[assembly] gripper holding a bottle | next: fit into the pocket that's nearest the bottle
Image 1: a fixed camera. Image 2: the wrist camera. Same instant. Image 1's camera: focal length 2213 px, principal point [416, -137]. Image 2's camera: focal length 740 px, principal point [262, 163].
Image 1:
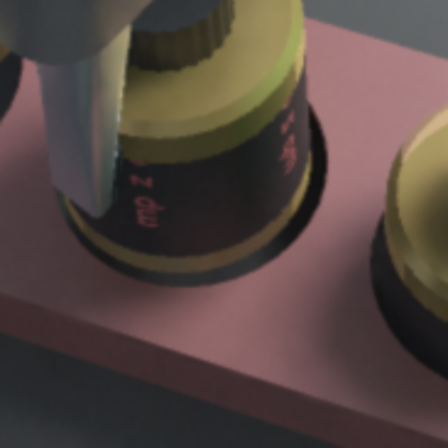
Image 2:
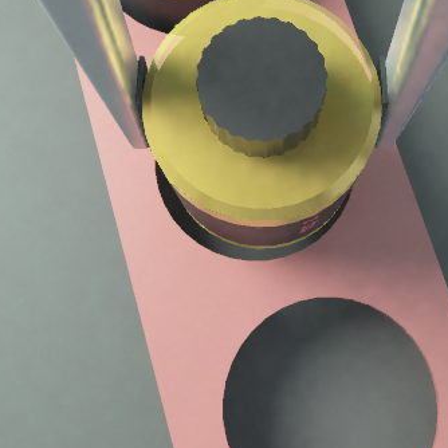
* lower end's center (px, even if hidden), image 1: [186, 167]
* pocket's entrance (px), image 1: [191, 163]
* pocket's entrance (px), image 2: [255, 160]
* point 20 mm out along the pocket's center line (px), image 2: [256, 138]
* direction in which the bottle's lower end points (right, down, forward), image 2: [0.00, 0.23, 0.97]
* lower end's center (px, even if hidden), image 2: [262, 158]
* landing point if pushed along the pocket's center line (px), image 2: [262, 159]

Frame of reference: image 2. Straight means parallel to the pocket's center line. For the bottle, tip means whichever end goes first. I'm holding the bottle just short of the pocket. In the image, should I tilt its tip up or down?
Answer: Down

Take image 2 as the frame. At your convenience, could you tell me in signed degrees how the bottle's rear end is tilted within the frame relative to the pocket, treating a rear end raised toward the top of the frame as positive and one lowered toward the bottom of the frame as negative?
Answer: -2°
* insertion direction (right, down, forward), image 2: [-0.02, 0.25, 0.97]
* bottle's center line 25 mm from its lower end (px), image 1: [177, 96]
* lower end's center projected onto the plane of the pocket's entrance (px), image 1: [186, 170]

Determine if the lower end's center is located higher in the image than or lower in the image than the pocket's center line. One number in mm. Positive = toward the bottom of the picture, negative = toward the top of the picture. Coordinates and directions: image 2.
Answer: -0.2
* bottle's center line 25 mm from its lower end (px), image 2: [262, 133]

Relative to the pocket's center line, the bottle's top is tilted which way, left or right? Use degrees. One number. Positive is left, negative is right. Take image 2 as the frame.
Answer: +1

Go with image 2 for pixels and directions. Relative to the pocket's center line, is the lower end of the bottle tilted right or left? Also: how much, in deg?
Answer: right, 1°
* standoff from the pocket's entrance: 0.9 mm
